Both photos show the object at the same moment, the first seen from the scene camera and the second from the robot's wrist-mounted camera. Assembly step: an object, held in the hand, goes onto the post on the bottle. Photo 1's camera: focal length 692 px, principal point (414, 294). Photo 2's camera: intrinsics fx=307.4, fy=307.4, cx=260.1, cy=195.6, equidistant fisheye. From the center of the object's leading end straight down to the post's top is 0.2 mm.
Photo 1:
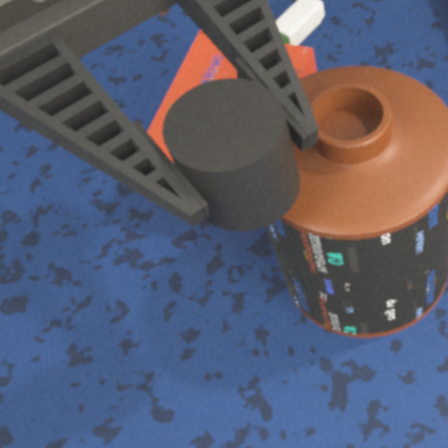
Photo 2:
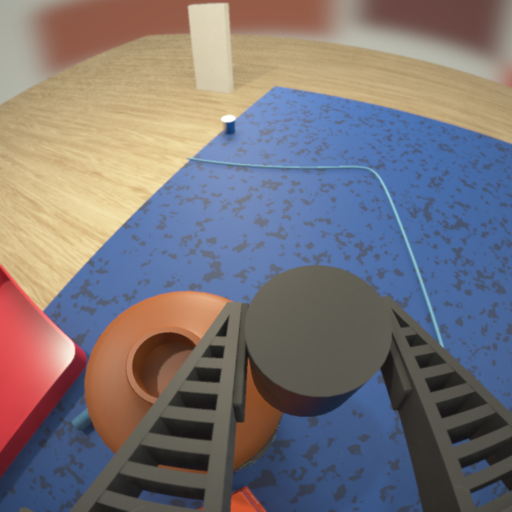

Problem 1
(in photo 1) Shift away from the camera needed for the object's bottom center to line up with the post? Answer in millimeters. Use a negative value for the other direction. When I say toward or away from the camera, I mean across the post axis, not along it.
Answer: 21.9
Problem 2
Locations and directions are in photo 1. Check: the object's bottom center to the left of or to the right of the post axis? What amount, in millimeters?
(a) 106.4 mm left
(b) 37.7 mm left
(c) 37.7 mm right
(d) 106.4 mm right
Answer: b
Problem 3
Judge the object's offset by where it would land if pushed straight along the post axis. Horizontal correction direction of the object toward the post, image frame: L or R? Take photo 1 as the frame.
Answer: R
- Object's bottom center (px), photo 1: (246, 186)
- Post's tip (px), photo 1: (348, 113)
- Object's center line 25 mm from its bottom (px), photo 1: (227, 134)
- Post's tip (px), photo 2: (166, 364)
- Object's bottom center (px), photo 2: (306, 364)
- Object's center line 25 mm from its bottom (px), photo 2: (317, 332)
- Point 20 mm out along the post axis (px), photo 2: (145, 340)
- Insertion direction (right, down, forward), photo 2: [0.02, 0.76, 0.65]
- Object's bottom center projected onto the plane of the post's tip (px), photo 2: (306, 364)
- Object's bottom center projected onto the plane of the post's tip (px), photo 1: (246, 187)
